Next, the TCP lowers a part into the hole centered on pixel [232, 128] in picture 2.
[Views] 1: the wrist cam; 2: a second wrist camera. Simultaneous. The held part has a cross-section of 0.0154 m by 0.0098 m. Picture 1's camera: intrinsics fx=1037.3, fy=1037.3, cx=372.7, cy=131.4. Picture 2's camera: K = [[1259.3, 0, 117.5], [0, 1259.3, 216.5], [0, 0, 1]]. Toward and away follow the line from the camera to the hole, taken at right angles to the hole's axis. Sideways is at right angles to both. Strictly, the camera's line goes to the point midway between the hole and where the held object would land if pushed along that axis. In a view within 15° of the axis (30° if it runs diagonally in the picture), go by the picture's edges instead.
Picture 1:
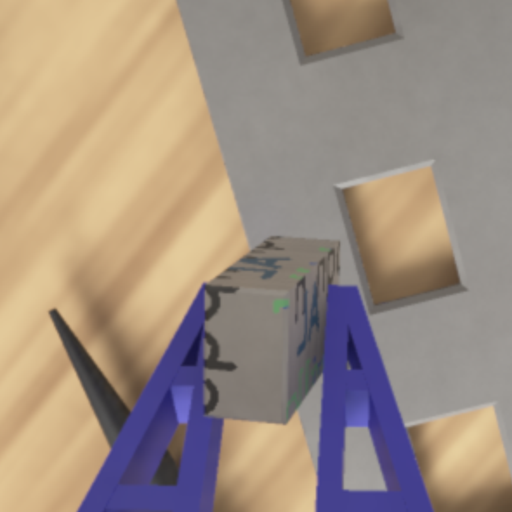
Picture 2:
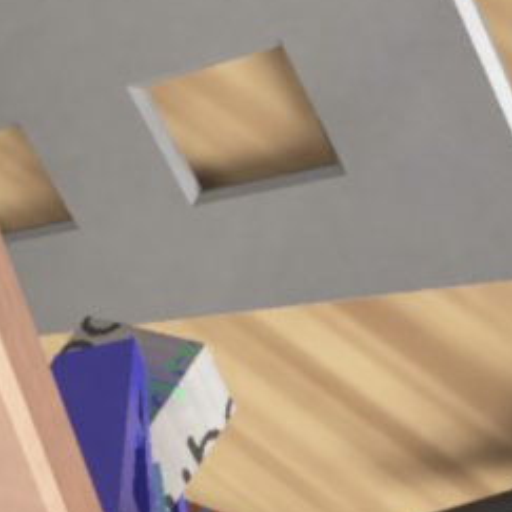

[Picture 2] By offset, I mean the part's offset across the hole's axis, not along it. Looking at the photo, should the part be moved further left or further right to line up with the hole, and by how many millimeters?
Further left, 10.8 mm

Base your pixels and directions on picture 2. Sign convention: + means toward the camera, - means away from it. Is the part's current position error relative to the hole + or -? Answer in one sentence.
The error is -.

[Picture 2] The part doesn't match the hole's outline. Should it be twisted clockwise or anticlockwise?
anticlockwise

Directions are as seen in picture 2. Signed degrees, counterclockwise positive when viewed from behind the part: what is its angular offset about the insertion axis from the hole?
-16

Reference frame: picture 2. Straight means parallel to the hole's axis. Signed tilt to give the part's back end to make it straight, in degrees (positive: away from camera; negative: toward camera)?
-10°

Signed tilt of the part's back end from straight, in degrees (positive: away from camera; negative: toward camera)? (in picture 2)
+10°

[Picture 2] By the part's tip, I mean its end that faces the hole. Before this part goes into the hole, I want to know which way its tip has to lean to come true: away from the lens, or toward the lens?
Away from the lens
